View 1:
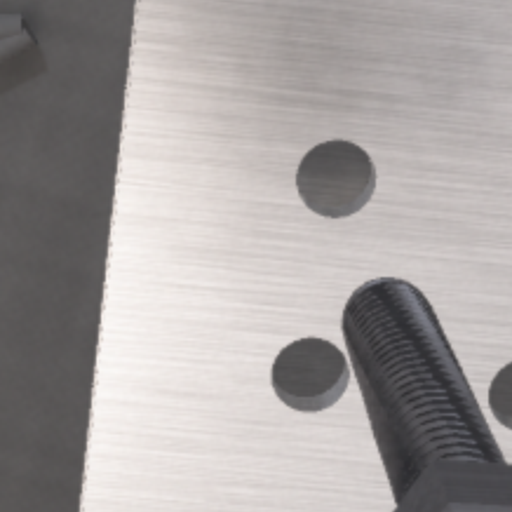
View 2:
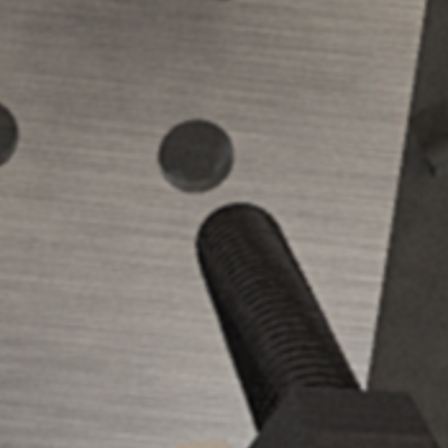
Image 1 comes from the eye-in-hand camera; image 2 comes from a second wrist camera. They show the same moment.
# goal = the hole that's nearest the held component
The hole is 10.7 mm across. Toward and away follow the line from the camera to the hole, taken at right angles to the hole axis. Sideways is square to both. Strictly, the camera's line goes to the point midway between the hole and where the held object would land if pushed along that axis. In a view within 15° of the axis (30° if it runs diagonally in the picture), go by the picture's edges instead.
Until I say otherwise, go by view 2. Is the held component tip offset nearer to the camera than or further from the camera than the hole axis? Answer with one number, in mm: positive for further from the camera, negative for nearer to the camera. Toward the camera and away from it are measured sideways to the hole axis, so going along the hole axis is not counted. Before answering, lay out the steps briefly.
View 2: leading end at (238, 242), hole at (196, 156)
View 1: leading end at (386, 319), hole at (336, 179)
Let g be the gap along the axis, d the offset away from view 2's camera, and s the offset to the right in view 2
s ≈ 1.0 mm
In view 2 it looks 10.3 mm out along the axis: 0.33 g + 0.94 d - 0.01 s = 10.3
In view 1 it looks 15.7 mm out along the axis: 0.3 g - 0.95 d - 0.05 s = 15.7
Solving: g = 41.3 mm, d = -3.5 mm
=> -3.5
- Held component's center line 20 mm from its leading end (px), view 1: (417, 397)
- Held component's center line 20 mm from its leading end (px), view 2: (271, 320)
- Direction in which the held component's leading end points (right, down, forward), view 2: [-0.06, -0.16, 0.99]
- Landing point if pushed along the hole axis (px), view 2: (193, 130)
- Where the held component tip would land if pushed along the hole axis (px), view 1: (338, 205)
